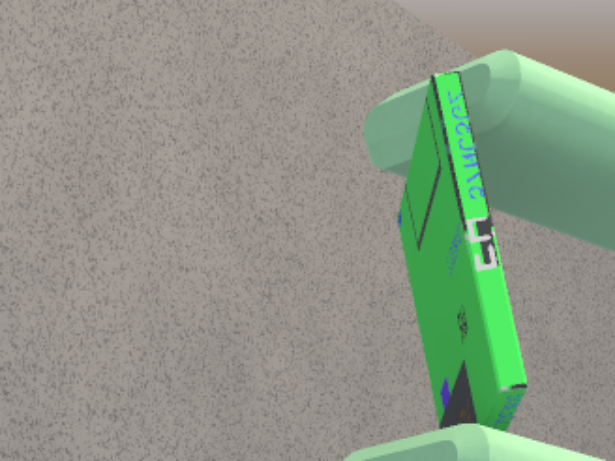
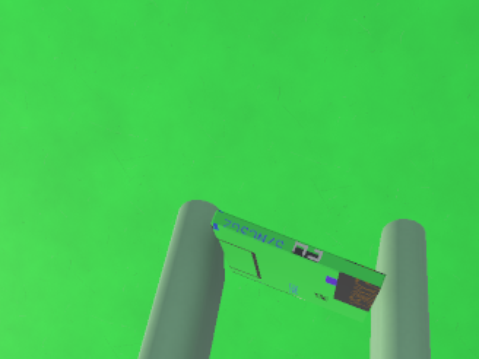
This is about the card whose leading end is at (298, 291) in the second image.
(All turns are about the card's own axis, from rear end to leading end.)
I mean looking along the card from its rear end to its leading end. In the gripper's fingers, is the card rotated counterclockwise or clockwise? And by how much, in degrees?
16 deg clockwise

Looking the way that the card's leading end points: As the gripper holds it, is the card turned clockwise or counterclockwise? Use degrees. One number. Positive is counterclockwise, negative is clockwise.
-16

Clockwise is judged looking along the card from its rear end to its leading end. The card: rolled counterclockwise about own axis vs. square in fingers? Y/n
No
